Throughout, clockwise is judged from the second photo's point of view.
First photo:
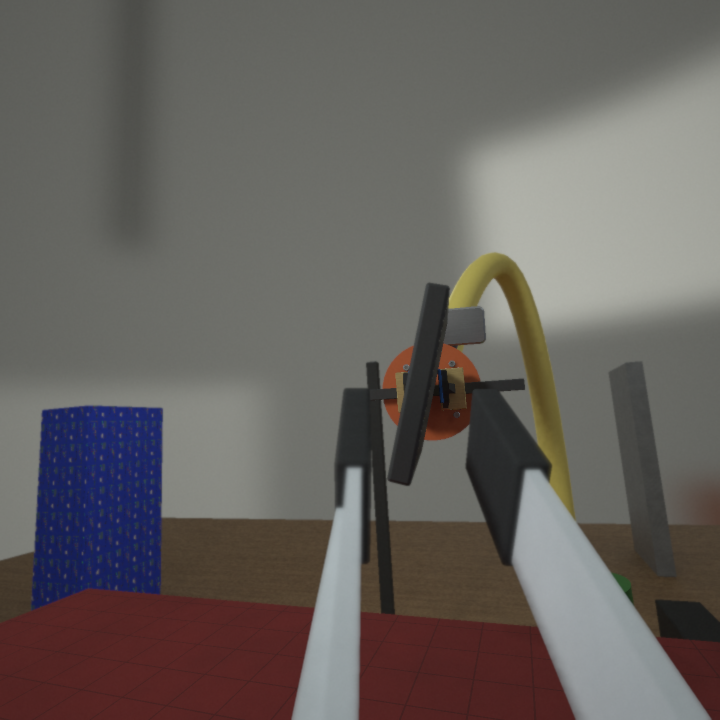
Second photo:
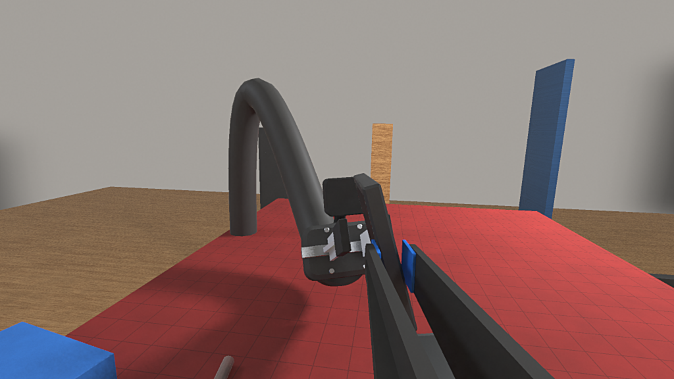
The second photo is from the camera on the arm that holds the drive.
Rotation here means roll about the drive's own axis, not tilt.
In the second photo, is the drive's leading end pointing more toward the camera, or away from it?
Away

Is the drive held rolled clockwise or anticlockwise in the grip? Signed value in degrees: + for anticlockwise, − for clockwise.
16
